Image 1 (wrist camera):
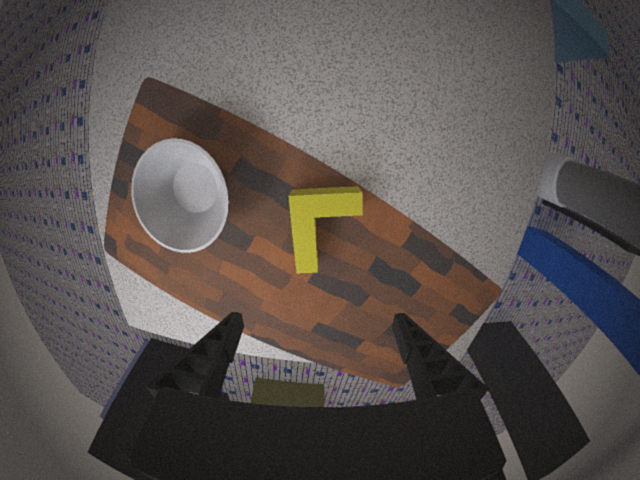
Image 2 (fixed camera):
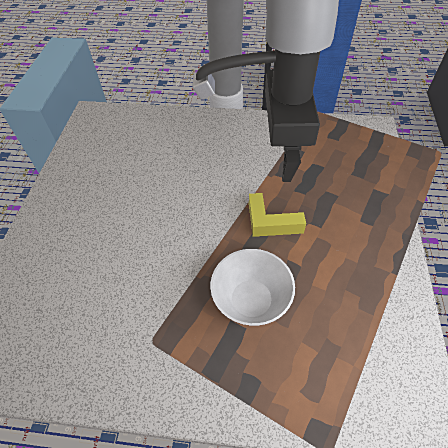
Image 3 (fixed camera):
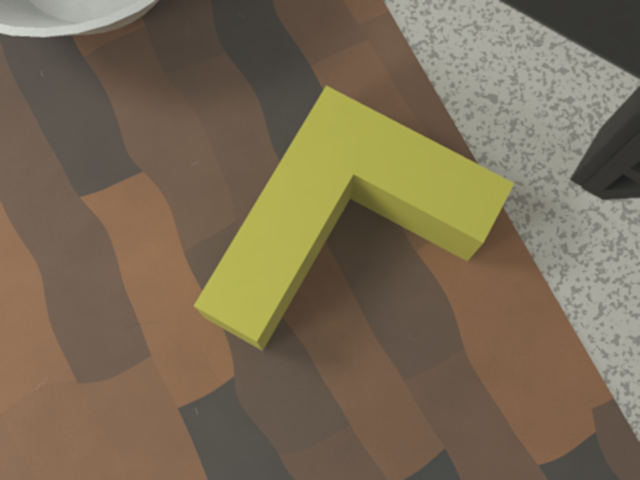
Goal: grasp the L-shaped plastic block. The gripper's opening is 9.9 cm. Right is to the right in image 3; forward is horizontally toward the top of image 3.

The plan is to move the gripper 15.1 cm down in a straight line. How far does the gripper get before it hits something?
All the way
